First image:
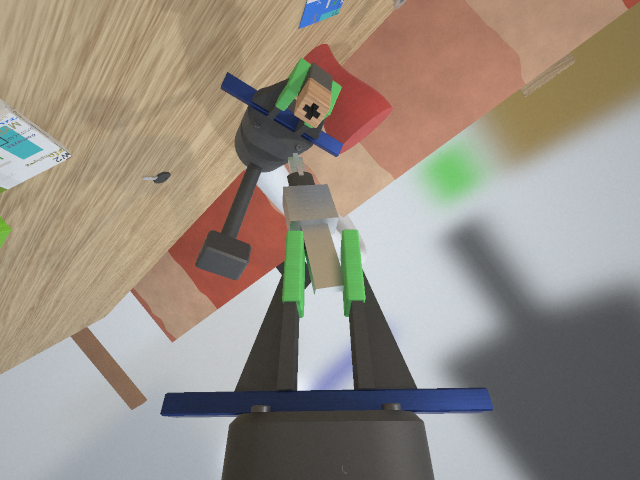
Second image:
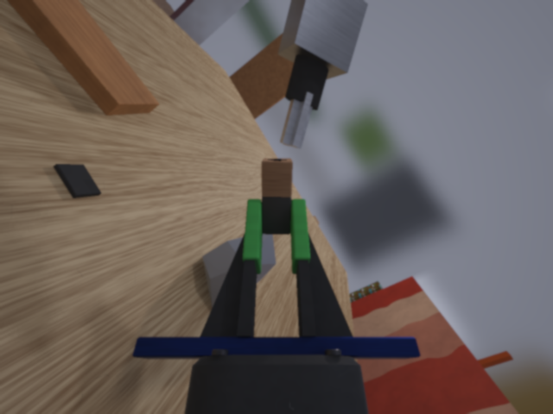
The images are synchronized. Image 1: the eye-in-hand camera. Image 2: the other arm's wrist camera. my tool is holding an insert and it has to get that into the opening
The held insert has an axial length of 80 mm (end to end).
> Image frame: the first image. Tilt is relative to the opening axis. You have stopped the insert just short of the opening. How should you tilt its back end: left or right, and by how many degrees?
Left, 16.1°
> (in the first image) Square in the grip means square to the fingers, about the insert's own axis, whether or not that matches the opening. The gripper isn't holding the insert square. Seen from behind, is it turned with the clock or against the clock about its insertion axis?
It's turned with the clock.
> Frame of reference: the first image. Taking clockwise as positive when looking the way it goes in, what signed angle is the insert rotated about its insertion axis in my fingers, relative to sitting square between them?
8.7°
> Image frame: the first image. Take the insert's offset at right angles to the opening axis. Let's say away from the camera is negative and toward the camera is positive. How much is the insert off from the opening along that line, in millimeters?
-23.9 mm
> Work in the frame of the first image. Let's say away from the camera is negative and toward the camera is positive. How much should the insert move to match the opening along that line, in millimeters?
+23.9 mm
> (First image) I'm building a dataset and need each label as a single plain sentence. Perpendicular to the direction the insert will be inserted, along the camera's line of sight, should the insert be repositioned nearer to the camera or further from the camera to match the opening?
It should be repositioned nearer to the camera.
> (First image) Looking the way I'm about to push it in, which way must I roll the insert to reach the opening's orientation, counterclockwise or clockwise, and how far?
Clockwise, 25.7°.
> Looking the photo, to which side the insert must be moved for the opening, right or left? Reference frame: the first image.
Right
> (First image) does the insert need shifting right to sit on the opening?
yes
